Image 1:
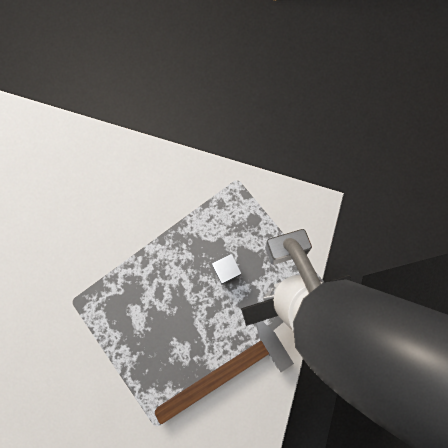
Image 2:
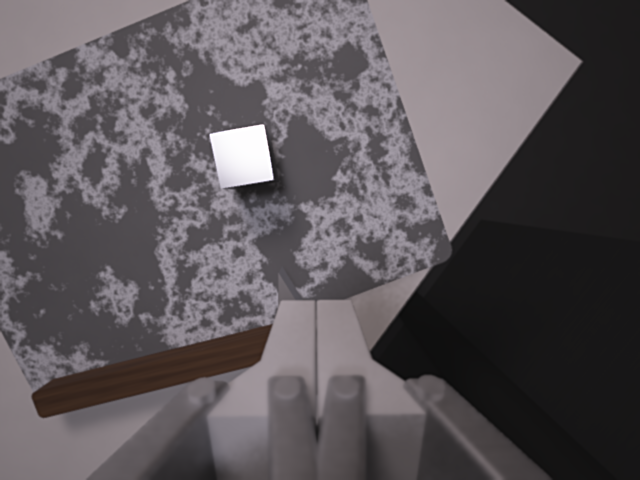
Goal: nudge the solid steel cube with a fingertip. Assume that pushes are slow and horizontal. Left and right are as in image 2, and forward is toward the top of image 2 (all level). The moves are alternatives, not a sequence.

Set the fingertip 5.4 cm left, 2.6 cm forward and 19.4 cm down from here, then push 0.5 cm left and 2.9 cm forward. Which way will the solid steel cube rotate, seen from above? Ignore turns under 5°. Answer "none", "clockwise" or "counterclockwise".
clockwise

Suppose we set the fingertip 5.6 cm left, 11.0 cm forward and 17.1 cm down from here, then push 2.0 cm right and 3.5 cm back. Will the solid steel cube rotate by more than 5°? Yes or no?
Yes

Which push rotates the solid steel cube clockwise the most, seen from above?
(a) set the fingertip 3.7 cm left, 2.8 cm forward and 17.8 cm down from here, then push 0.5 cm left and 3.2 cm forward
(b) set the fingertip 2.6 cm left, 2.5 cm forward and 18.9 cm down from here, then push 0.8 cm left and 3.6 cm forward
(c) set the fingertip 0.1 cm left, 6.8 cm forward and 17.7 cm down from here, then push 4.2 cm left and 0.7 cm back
(c)

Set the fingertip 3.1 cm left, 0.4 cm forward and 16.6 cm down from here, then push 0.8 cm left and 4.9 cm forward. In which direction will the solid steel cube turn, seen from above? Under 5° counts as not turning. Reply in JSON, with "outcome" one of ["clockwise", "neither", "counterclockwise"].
{"outcome": "counterclockwise"}

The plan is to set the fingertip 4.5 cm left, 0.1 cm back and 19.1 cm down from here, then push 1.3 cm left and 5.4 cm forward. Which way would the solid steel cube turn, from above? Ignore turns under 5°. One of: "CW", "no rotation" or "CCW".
CW
